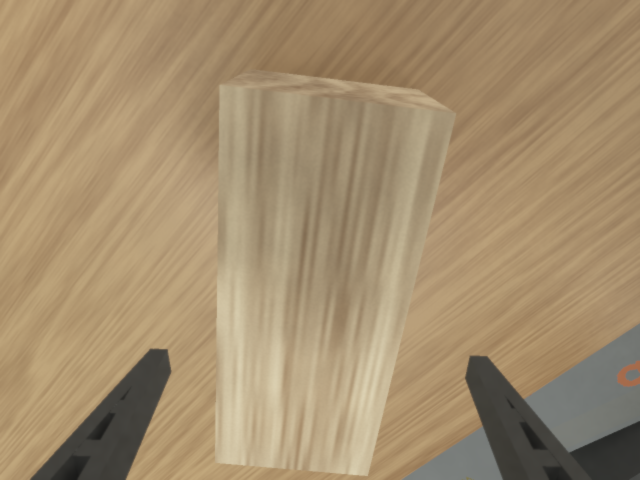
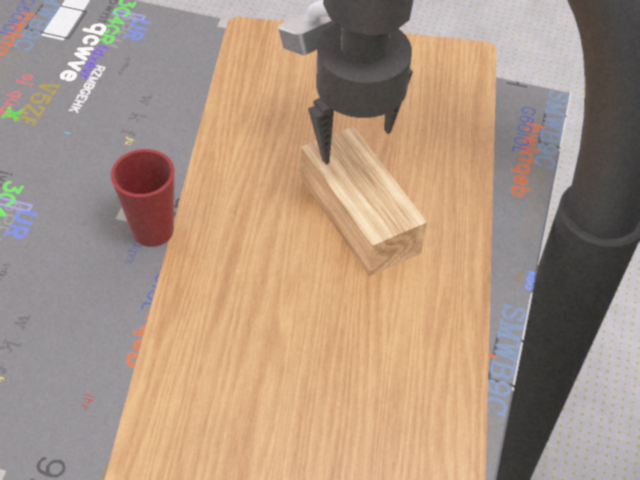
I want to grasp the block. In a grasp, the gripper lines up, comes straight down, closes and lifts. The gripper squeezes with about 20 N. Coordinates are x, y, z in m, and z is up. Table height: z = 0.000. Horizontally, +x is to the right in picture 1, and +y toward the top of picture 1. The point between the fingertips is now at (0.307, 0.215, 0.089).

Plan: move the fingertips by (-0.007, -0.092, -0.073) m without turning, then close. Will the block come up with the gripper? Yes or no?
No
